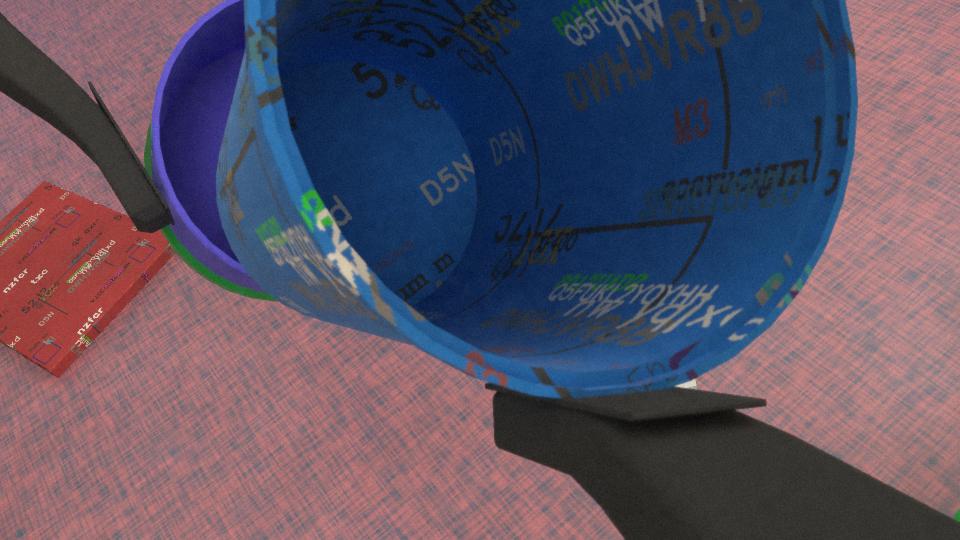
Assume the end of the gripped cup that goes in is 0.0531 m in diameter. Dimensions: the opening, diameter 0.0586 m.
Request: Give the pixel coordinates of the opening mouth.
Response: [318, 135]
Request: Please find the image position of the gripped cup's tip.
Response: [355, 190]
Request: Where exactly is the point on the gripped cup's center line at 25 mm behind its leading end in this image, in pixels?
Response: [391, 170]
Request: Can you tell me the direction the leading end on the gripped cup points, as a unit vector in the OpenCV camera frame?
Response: [-0.38, 0.05, 0.92]
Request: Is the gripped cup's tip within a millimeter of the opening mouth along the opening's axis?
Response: Yes
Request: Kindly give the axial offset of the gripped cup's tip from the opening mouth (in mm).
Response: 0.5
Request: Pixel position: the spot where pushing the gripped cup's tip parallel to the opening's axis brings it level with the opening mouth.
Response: [355, 190]
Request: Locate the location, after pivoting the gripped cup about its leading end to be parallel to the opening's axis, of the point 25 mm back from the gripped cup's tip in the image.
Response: [389, 171]
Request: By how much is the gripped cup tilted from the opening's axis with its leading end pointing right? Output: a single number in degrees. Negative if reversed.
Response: -1
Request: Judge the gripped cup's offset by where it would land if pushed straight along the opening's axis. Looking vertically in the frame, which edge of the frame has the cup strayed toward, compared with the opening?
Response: The bottom edge
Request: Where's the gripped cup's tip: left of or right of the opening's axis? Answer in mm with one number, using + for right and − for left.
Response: 7.3
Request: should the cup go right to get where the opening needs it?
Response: no
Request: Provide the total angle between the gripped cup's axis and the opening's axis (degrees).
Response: 1
